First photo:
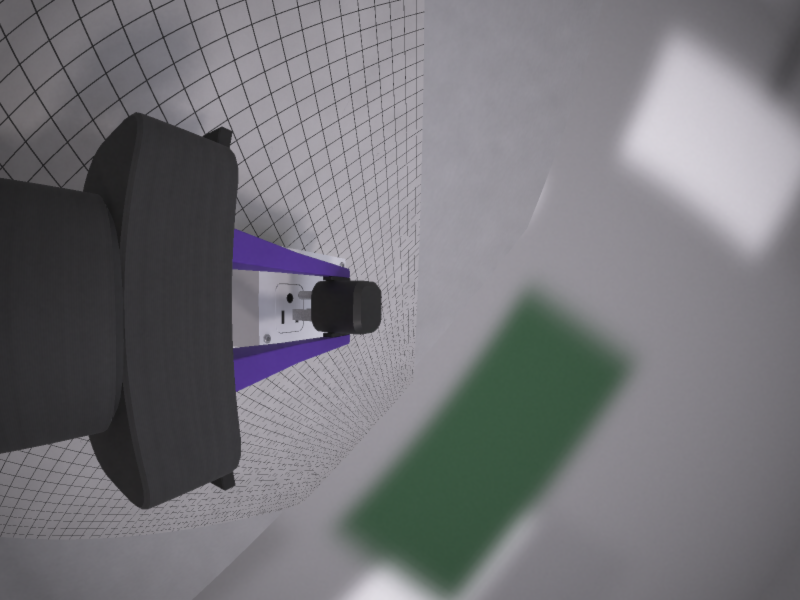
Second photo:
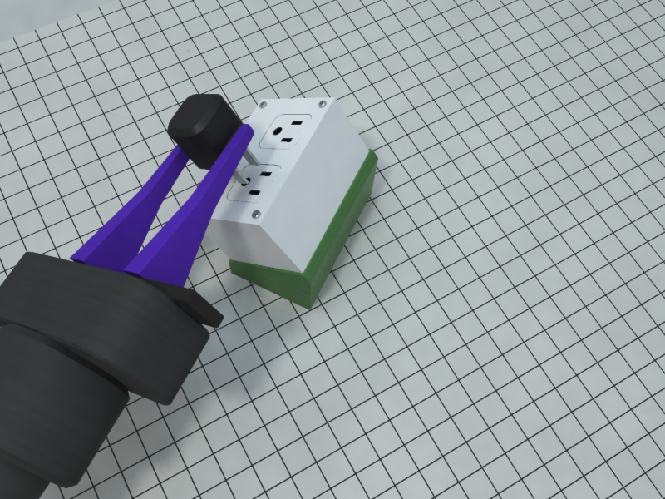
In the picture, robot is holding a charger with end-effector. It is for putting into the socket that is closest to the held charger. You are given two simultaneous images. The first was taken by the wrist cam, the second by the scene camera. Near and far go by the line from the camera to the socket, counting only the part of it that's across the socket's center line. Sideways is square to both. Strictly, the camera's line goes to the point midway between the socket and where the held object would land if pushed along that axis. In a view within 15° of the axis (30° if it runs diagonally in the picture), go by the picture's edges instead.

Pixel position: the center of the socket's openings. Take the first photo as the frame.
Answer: (290, 308)

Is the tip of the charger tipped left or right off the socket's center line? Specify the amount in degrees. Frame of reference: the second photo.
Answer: 1° left

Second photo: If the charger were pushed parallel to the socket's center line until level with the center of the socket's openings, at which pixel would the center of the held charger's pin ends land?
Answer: (251, 182)

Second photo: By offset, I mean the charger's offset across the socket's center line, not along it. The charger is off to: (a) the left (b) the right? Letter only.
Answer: a

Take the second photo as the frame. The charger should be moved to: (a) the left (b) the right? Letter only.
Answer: b

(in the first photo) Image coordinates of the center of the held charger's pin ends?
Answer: (300, 305)

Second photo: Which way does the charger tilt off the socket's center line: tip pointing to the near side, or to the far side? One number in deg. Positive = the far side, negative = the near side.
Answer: 1

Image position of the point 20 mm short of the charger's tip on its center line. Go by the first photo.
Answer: (327, 306)

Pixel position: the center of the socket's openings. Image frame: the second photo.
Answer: (253, 182)

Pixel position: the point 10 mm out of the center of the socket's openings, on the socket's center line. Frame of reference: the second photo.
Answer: (243, 170)

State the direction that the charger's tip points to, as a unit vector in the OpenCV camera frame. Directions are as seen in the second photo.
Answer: [0.45, 0.57, 0.69]

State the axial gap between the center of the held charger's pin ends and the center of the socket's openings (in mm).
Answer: 7.8

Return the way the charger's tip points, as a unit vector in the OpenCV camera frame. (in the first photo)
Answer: [-0.92, -0.02, 0.39]

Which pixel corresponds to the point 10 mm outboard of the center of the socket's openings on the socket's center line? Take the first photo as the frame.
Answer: (302, 308)

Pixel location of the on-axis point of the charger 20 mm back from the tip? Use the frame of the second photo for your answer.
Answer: (222, 148)

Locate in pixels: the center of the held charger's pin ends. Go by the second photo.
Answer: (243, 173)

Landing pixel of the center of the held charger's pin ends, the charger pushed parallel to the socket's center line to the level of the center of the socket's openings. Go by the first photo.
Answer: (290, 305)

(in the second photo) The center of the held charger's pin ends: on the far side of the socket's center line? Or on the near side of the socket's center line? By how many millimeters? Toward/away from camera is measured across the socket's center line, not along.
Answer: 1.6 mm to the far side

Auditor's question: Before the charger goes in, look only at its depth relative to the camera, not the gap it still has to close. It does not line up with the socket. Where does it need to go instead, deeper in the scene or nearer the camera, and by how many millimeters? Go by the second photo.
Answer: Nearer the camera, 1.6 mm
